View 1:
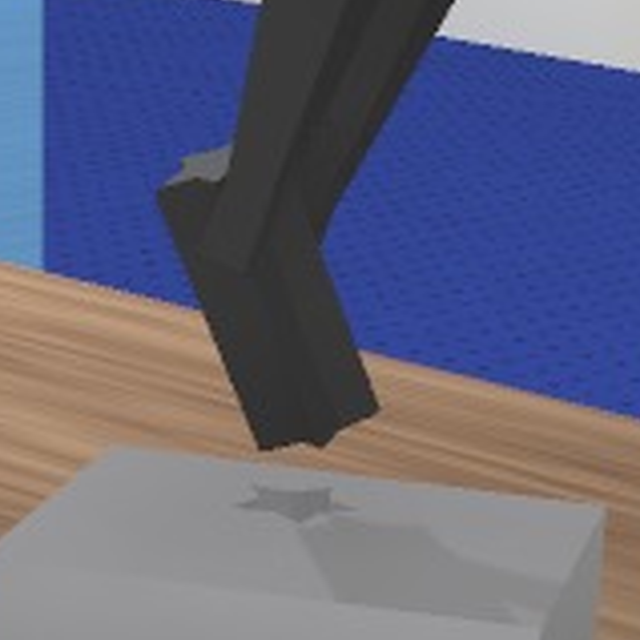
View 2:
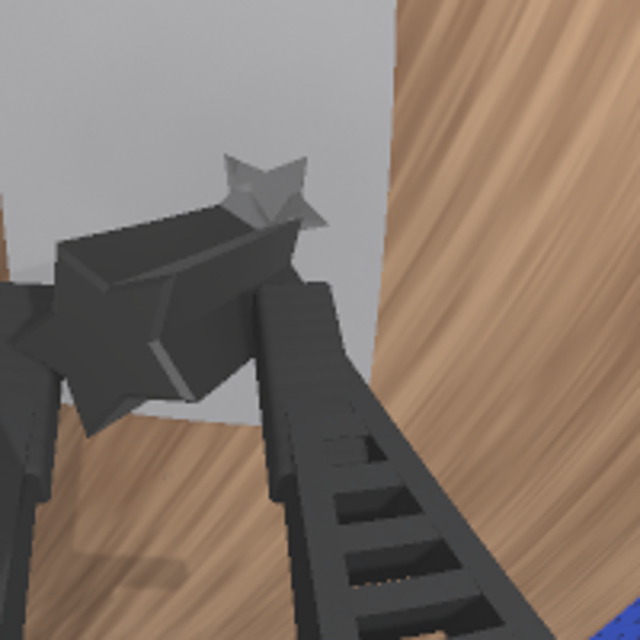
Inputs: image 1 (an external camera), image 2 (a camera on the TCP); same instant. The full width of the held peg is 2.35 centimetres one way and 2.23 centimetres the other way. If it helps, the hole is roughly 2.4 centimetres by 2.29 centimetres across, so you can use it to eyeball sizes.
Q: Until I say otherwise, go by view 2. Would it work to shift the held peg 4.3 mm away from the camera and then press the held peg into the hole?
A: No. That move goes the wrong way. Swing the held peg's back end 16° right and 18° away from the camera, pivoting on its tip. Roll it 3° counterclockwise, as seen from its back end. Move the held peg 4.3 mm toward the camera. Then push it straight in.
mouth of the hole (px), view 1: (295, 502)
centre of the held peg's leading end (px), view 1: (320, 425)
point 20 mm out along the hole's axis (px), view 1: (299, 397)
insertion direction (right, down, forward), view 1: [-0.08, 0.91, 0.41]
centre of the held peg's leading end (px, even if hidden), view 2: (253, 267)
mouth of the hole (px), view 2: (265, 205)
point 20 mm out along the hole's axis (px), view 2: (254, 260)
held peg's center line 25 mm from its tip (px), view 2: (196, 297)
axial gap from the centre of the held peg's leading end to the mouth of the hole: 15.3 mm
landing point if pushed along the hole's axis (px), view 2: (261, 225)
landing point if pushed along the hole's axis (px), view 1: (317, 506)
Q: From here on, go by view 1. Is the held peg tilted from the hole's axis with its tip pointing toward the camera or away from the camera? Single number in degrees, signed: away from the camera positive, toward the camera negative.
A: 9
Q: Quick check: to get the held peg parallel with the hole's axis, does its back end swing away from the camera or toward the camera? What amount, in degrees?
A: 9° away
